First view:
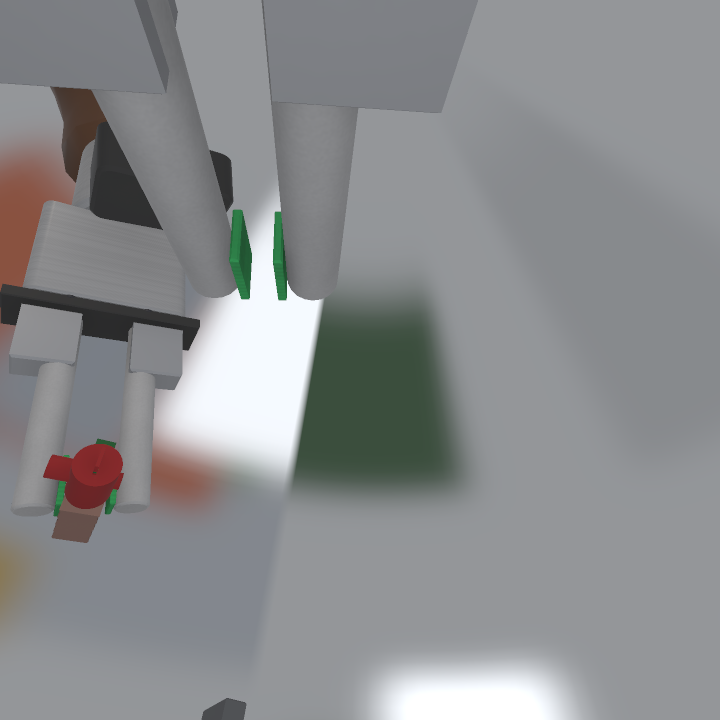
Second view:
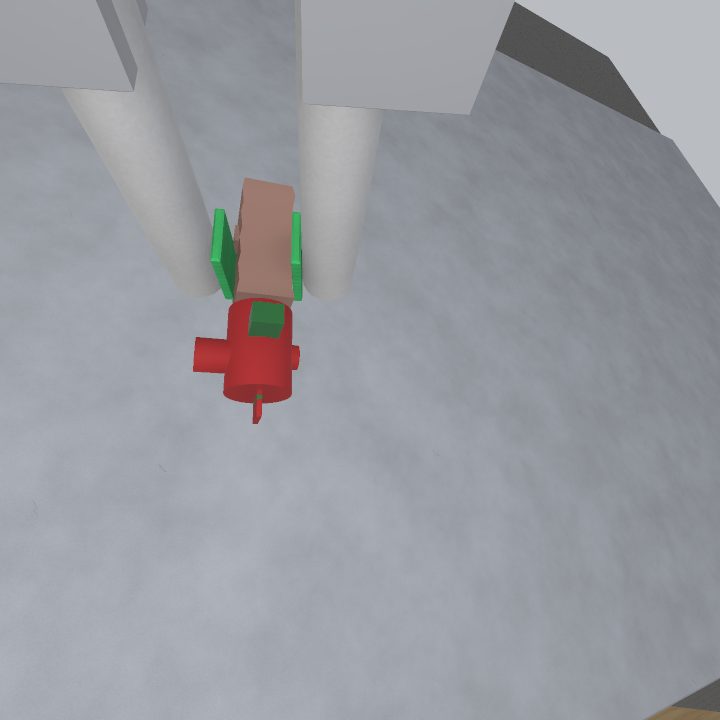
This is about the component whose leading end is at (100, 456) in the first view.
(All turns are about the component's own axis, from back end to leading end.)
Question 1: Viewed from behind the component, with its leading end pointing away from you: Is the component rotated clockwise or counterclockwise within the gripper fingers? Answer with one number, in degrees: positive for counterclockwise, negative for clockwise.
12
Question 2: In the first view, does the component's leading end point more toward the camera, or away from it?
toward
